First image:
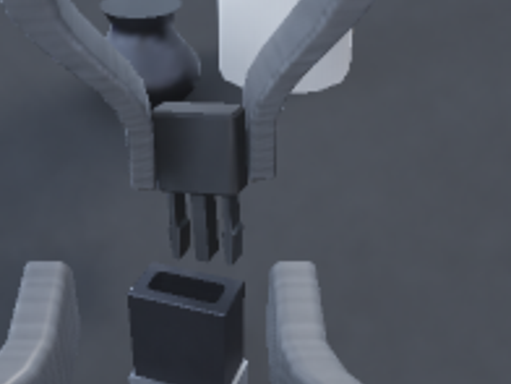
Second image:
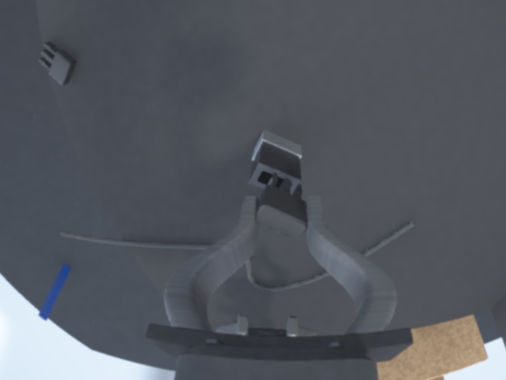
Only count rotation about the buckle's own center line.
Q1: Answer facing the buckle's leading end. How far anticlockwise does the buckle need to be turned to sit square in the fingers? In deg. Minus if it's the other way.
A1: -28
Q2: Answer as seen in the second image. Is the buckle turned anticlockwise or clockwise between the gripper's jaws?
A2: clockwise
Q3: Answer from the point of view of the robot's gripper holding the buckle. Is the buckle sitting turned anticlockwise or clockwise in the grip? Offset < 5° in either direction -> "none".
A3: clockwise
